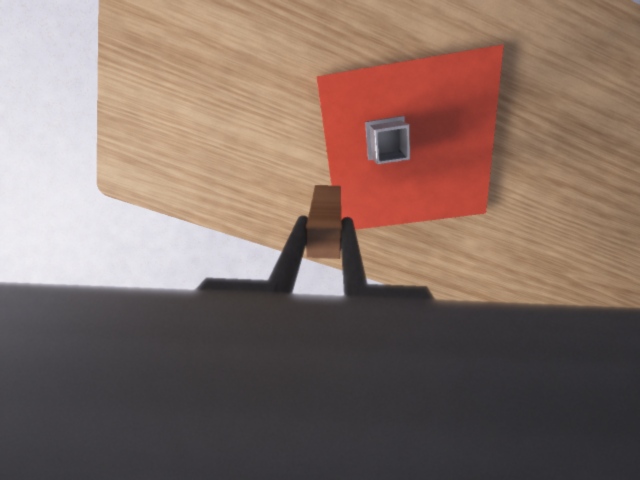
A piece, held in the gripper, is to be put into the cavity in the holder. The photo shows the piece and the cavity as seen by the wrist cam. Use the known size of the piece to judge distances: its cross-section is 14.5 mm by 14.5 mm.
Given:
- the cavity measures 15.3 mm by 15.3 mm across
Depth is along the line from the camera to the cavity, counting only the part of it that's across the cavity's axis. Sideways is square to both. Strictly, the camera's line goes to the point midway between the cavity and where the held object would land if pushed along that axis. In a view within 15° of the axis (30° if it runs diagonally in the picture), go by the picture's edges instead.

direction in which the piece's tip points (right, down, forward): [0.05, -0.48, 0.88]
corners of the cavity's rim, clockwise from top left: (377, 132), (407, 127), (407, 157), (379, 161)
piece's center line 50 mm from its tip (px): (323, 239)

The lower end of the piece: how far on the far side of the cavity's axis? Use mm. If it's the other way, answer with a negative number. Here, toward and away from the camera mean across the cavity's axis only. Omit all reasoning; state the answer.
+13.0

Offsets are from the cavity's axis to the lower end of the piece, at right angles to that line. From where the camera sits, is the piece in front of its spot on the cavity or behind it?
behind
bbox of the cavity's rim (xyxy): [377, 127, 407, 161]

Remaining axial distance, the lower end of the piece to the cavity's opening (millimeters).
Hard to tell from nearly end-on: roughly 0 to 18 mm. A side view would settle it.
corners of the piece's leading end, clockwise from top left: (315, 185), (339, 186), (338, 208), (315, 207)

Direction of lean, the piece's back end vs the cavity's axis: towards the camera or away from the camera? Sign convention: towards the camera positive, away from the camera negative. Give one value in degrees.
-1.2

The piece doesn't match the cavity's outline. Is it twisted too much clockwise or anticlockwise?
clockwise
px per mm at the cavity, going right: 2.0

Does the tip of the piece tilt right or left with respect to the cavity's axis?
right

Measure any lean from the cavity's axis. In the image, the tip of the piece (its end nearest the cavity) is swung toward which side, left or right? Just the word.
right
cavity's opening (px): (392, 145)
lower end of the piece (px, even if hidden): (327, 197)
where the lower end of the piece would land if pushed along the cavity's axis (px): (327, 195)
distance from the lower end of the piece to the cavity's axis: 44.4 mm
